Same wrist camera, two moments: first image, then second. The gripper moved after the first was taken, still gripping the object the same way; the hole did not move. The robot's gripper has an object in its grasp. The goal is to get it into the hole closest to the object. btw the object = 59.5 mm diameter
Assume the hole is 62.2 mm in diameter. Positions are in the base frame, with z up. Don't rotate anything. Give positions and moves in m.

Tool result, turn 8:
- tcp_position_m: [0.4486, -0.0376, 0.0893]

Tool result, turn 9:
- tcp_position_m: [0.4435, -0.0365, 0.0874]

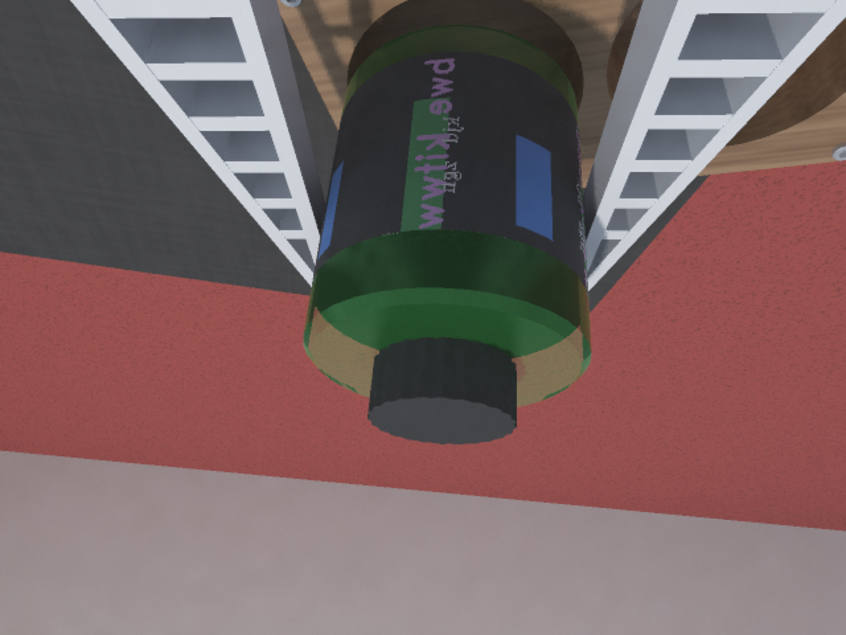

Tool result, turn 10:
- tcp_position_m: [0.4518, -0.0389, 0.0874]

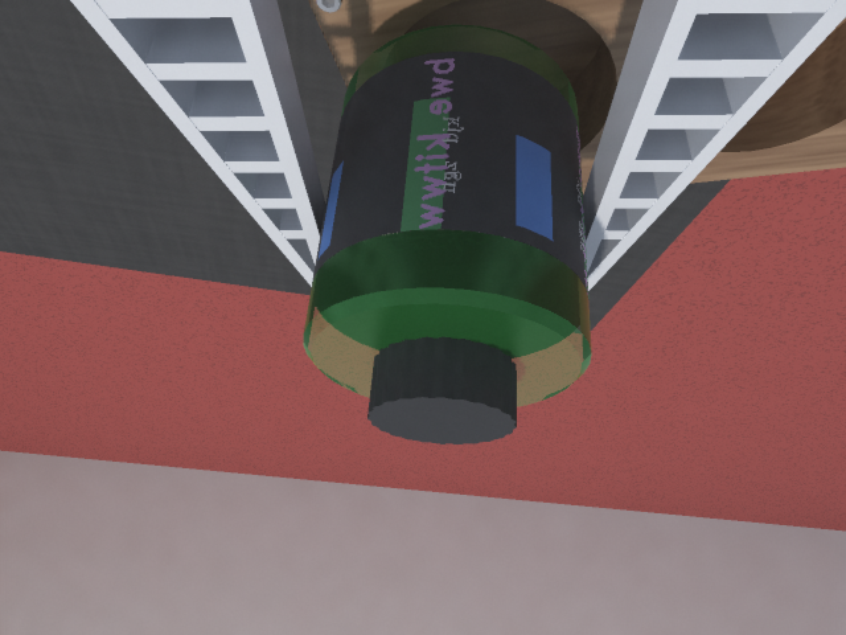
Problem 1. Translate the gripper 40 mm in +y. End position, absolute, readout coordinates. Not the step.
[0.4518, 0.0011, 0.0874]

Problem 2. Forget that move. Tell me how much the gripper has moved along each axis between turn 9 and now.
[0.0083, -0.0024, 0.0000]
